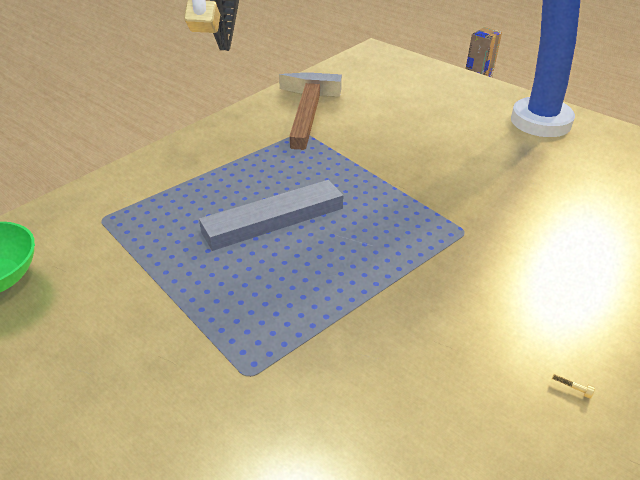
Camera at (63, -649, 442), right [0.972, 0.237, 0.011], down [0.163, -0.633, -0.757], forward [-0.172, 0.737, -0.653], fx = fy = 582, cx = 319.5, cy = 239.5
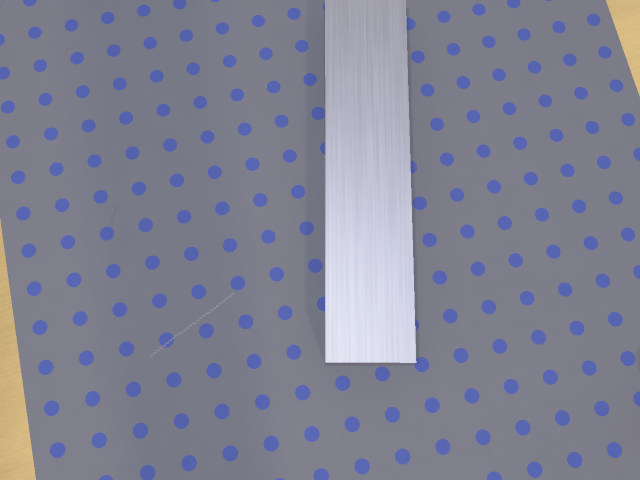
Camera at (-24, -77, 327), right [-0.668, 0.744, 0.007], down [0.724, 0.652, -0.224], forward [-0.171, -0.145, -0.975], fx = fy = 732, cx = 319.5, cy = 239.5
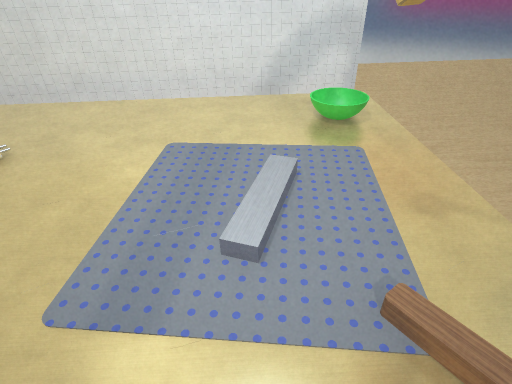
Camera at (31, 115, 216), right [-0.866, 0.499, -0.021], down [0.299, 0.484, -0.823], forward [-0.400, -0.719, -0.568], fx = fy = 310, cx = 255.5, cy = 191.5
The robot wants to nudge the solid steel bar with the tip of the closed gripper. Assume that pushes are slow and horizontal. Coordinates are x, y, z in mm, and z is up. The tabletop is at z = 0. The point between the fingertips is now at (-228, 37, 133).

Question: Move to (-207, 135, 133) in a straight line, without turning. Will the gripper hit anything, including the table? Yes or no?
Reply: No
